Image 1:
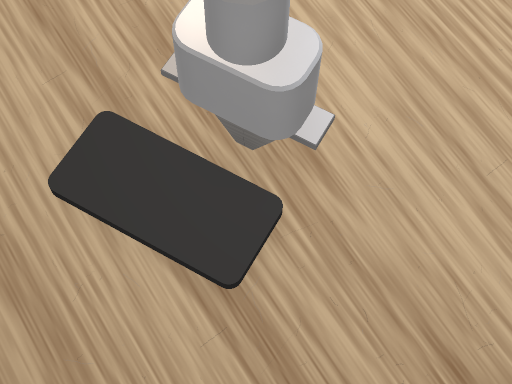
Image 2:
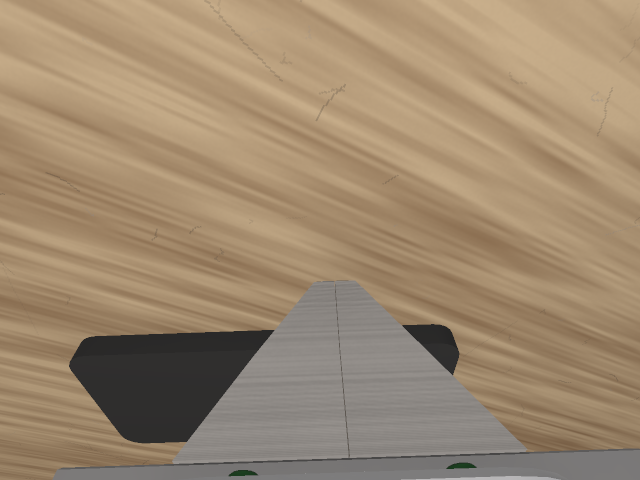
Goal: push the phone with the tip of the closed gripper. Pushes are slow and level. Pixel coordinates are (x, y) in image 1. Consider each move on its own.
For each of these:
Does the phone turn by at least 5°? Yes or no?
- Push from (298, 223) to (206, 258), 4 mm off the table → Yes
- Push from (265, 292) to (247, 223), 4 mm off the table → Yes
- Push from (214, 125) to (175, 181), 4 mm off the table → No
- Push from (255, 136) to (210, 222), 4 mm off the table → Yes
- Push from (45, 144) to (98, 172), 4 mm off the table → No
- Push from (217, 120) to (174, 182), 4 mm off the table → No
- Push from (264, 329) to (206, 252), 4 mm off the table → No
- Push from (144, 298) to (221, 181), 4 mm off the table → Yes
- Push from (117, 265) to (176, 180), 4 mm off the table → No
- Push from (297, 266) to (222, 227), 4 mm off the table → No
